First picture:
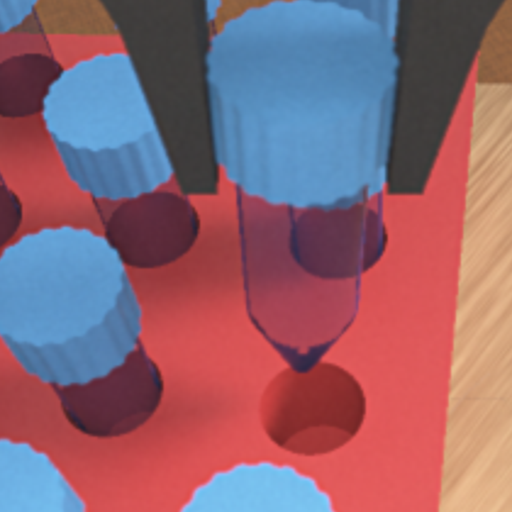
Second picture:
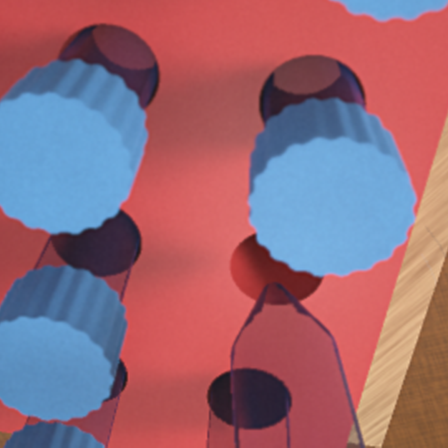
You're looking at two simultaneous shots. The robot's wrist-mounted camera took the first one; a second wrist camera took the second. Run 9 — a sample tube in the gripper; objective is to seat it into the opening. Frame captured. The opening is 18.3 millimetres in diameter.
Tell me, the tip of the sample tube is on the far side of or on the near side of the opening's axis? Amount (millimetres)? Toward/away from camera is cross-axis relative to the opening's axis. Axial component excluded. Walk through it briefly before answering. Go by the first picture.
The first picture: tip at [302, 362], opening at [312, 407]
The second picture: tip at [273, 292], opening at [277, 268]
Let g be the gap along the axis, d the offset away from the first picture's camera, and s the offset to the right in the first picture
s ≈ -0.5 mm
In the first picture it looks 7.3 mm out along the axis: 0.5 g + 0.87 d = 7.3
In the second picture it looks 4.0 mm out along the axis: 0.65 g - 0.76 d - 0.05 s = 4.0
Solving: g = 9.5 mm, d = 2.9 mm
So: Far side, 2.9 mm
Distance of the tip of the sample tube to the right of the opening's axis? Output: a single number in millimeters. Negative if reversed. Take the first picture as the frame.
-0.5
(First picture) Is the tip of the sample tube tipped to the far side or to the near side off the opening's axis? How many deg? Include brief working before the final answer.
If it were straight, the sample tube would be seen about 33° from end-on
It's seen about 36° from end-on
Its back end leans 36 - 33 = 3° to the far side, so its tip points to the near side
So: Near side, 3°
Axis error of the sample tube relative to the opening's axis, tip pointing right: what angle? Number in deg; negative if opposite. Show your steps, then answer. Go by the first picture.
Tip at [302, 362]
50 mm back along its center line: [302, 90]
If it were straight, that would be at [263, 116]
The difference has a component of 42.4 px right
At about 9.09 px/mm, that's 42.4 / 9.09 = 4.7 mm
Its back end leans asin(4.7 / 50) = 5° that way, so its tip points left
So: -5
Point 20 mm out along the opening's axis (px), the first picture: [302, 341]
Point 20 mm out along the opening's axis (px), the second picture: [280, 354]
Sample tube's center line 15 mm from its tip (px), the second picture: [284, 358]
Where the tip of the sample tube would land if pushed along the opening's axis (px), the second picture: [272, 255]
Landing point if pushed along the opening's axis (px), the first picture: [306, 392]
